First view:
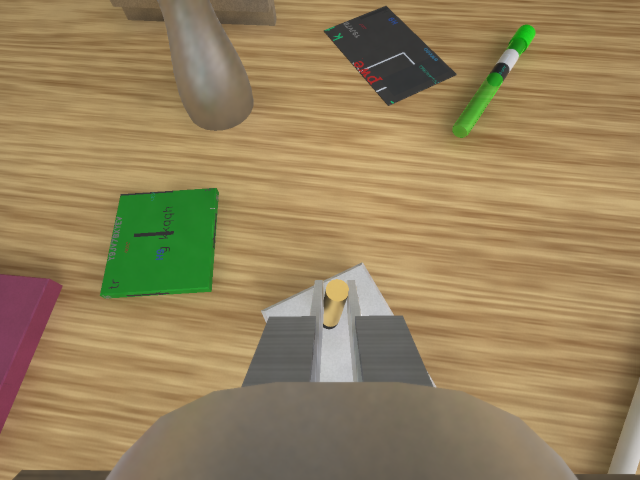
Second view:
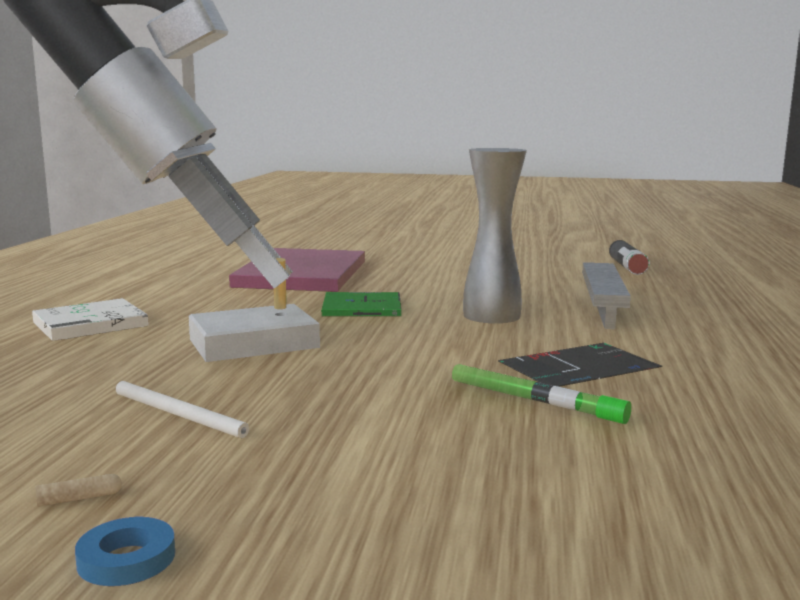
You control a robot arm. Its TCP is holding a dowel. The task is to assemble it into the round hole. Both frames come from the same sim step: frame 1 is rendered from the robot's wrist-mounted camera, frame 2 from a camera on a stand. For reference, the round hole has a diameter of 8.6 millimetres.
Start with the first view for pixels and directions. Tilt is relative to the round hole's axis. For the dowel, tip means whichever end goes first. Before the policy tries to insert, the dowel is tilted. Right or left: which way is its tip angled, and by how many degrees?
Left, 5 degrees
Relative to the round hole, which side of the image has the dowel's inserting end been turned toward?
Left
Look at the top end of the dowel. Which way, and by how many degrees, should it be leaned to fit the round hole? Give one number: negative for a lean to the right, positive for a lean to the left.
+5°
